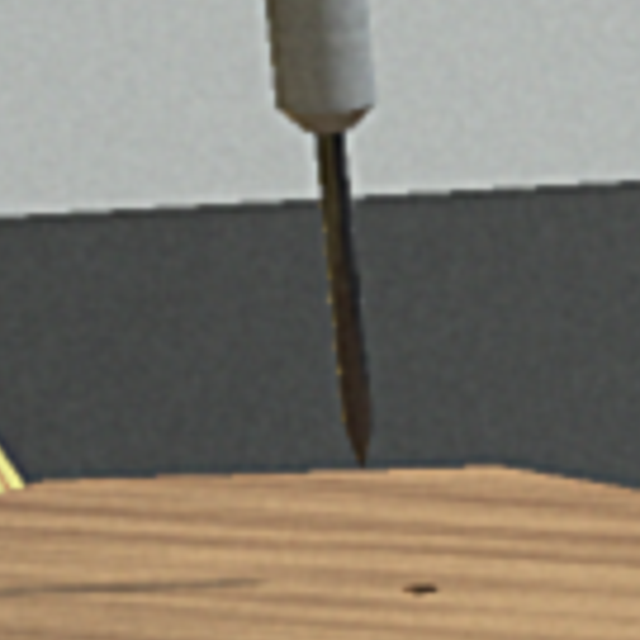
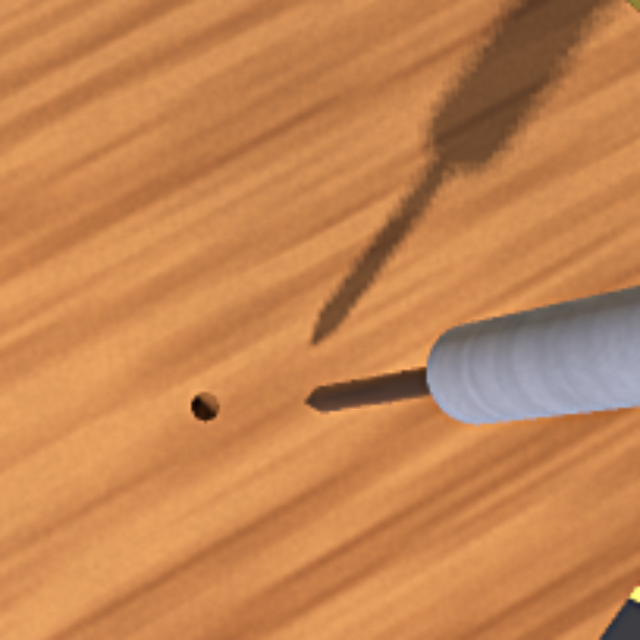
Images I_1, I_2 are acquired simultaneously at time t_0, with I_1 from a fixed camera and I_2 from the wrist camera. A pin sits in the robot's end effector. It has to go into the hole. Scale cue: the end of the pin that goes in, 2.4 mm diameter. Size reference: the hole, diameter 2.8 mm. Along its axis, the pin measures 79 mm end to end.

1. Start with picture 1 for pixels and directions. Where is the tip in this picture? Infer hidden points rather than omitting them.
(362, 467)
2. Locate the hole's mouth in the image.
(420, 589)
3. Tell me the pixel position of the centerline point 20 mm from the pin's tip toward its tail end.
(337, 217)
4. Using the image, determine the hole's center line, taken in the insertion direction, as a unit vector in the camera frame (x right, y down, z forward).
[-0.01, 0.95, 0.33]
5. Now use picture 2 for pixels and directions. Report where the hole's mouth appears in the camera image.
(205, 406)
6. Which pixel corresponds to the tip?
(305, 402)
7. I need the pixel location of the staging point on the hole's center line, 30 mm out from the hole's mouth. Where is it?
(354, 403)
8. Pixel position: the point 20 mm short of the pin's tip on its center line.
(416, 383)
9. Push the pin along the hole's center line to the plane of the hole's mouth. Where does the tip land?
(263, 403)
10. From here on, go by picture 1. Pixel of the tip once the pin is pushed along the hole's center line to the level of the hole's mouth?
(368, 578)
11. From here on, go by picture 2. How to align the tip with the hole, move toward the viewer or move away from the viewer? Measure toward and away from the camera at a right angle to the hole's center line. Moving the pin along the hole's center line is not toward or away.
Toward
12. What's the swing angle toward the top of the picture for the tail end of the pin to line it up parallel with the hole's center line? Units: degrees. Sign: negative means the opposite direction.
-4
